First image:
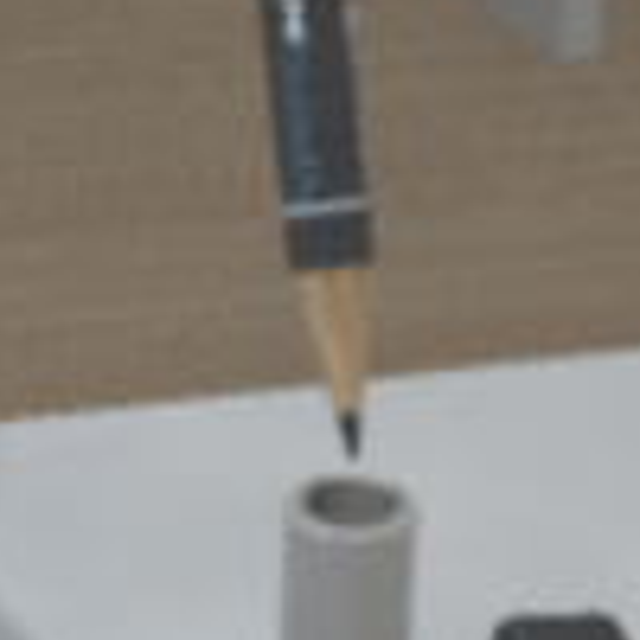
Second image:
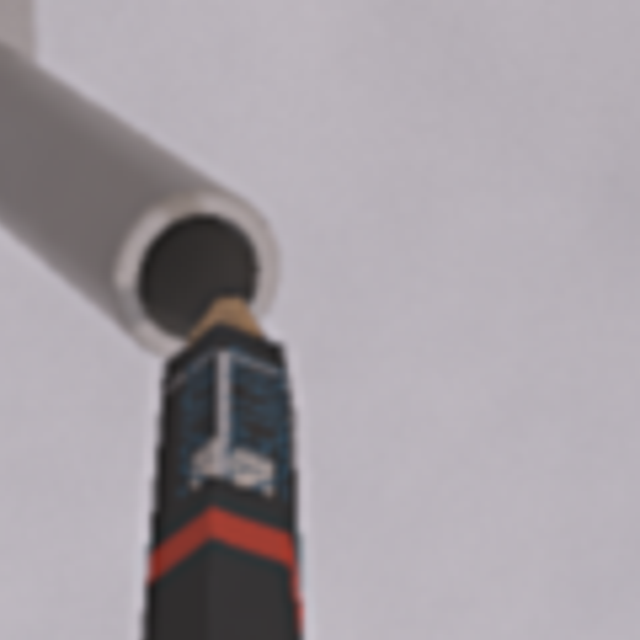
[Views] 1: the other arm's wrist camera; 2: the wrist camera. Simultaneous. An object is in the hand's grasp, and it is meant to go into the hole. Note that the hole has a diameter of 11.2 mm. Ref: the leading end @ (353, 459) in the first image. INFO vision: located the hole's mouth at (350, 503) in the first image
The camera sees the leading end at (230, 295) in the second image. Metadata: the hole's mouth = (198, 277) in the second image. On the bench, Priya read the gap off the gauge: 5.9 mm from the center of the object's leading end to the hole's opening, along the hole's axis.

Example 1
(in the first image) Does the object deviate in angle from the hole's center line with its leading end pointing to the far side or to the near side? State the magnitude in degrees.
20° to the near side
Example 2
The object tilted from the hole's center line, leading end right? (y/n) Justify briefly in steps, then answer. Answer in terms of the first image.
Leading end at (353, 459)
30 mm back along its center line: (324, 192)
If it were straight, that would be at (363, 210)
The difference has a component of 41.3 px left
At about 9.2 px/mm, that's 41.3 / 9.2 = 4.5 mm
Its tail end leans asin(4.5 / 30) = 9° that way, so its leading end points right
Final answer: yes
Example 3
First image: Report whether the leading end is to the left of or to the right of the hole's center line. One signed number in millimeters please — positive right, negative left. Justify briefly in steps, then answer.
Leading end at (353, 459), hole at (350, 503)
Gap along the axis ≈ 5.9 mm
Pushed straight in, it lands at (352, 506)
Its miss has a component of 1.7 px right
Scale that way ≈ 8.91 px/mm
Offset = 1.7 / 8.91 = 0.2 mm
Final answer: 0.2
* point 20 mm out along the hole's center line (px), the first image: (356, 342)
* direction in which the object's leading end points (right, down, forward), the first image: [0.12, 0.99, 0.07]
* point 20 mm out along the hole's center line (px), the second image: (286, 343)
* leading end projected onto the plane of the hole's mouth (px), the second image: (205, 277)
